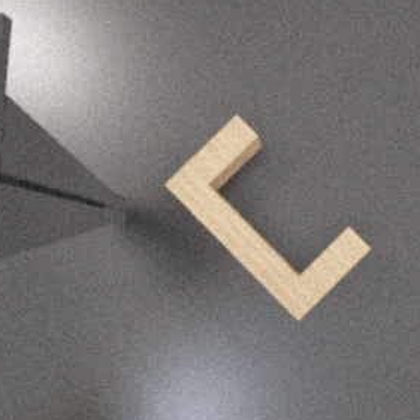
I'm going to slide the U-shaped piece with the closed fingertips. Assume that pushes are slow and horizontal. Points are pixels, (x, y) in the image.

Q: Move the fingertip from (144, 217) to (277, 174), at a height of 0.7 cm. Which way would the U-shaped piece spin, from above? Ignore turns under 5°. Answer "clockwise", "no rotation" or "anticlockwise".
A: clockwise
